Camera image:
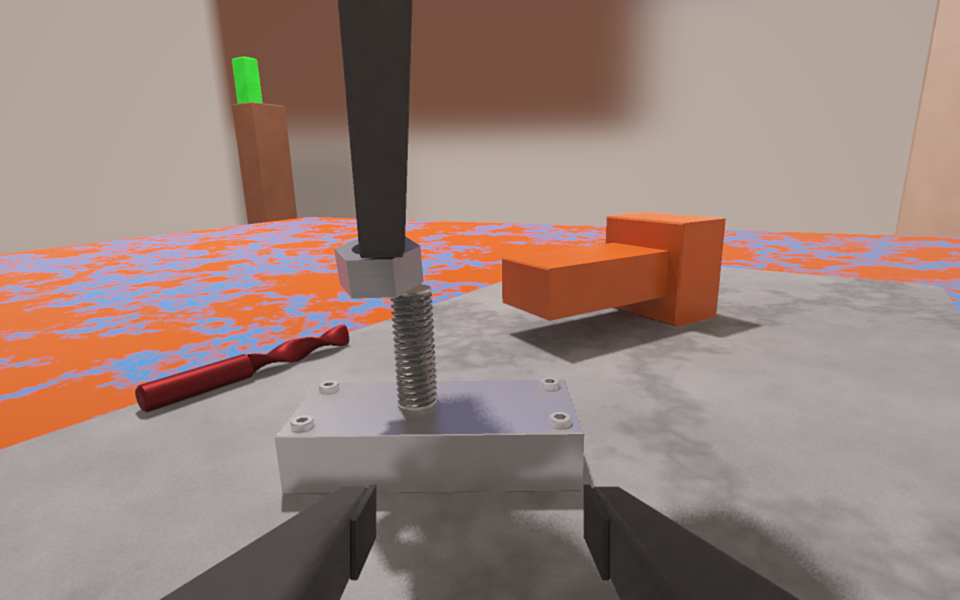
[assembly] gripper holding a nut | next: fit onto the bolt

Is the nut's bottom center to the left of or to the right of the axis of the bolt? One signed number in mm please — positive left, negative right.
+7.7

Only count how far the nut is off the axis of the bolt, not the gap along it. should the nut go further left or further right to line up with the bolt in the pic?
further right

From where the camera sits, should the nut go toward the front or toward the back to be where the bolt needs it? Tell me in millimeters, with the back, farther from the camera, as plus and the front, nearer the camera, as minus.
+5.7 mm

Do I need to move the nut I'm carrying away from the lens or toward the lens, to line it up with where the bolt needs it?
I need to move it away from the lens.

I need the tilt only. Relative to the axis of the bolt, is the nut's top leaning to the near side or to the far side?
Near side

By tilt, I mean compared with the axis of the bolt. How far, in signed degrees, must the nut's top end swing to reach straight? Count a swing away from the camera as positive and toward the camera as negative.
+10°

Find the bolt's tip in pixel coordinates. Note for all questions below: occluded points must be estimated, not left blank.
[410, 288]

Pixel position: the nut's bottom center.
[381, 284]

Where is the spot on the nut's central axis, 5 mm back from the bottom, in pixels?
[379, 266]

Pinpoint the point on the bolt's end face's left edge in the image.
[389, 289]

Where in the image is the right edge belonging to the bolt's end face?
[431, 286]

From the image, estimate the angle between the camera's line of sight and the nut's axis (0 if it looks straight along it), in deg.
68

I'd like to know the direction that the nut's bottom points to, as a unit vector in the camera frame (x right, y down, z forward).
[0.03, 0.91, 0.41]

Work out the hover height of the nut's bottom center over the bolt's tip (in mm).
2.9

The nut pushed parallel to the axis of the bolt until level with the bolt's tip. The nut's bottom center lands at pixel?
[382, 294]
